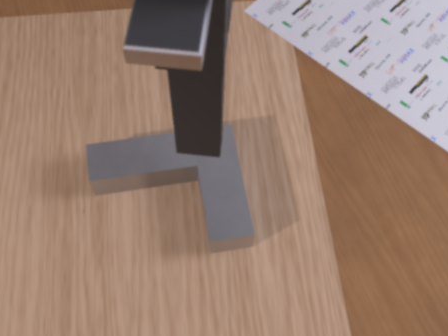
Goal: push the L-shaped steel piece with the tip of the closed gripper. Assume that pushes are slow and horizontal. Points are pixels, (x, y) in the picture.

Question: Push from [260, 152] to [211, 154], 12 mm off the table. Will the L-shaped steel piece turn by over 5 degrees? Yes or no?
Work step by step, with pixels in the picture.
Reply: In the picture, it goes mostly left.
The center of mass is at [184, 175].
The push's line passes above the center of mass.
Pushing left, above the center of mass, turns it counterclockwise.
Answer: Yes
